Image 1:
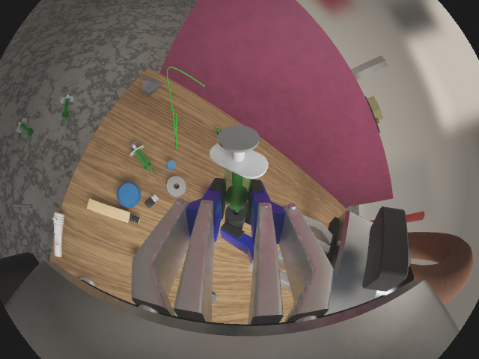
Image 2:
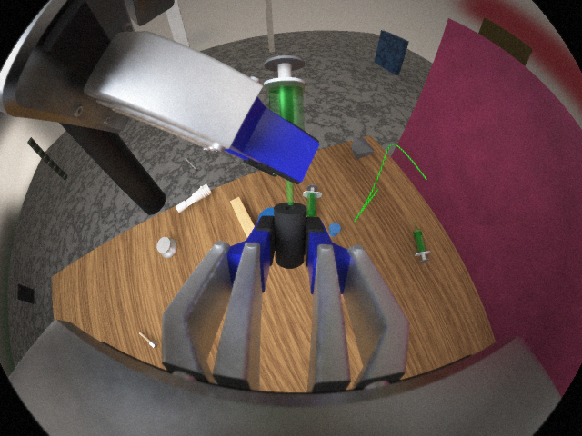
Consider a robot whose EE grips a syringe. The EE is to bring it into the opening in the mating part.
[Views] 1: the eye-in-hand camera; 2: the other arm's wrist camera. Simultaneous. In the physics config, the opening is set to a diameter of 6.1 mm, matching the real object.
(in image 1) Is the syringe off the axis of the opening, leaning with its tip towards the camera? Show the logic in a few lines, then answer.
If it were straight, the syringe would be seen about 29° from end-on
It's seen about 28° from end-on
Its back end leans 29 - 28 = 1° towards the camera, so its tip points away from the camera
Answer: no
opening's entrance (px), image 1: (236, 212)
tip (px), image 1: (236, 210)
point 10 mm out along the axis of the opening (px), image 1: (236, 206)
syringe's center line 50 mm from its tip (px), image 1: (237, 175)
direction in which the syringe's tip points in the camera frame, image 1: [-0.02, 0.62, 0.78]
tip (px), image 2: (290, 204)
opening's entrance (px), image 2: (290, 207)
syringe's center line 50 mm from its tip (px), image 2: (286, 116)
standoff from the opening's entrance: 2.4 mm
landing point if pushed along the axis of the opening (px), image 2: (290, 208)
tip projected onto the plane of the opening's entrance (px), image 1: (236, 212)

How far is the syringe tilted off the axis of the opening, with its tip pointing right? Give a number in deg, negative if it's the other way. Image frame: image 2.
3

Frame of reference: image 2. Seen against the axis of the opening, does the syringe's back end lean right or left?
left
